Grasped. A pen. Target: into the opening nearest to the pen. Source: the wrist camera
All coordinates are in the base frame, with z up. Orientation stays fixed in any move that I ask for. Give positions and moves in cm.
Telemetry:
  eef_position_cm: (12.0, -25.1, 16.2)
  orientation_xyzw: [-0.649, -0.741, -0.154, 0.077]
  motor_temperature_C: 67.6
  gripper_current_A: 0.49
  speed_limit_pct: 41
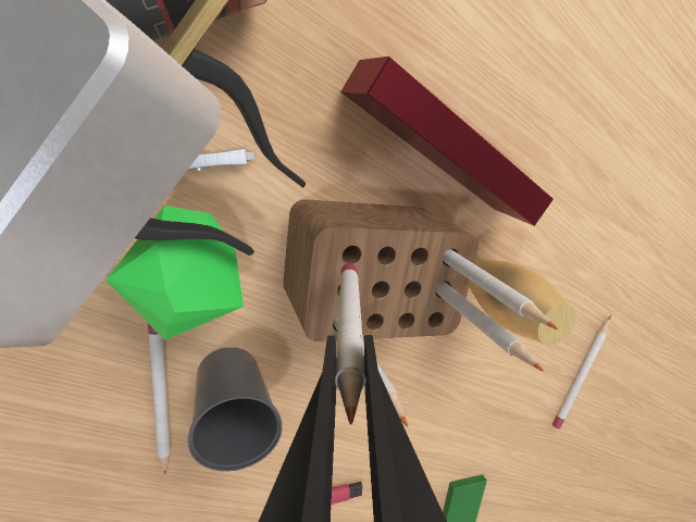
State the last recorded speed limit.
41%

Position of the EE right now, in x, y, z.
(12.0, -25.1, 16.2)
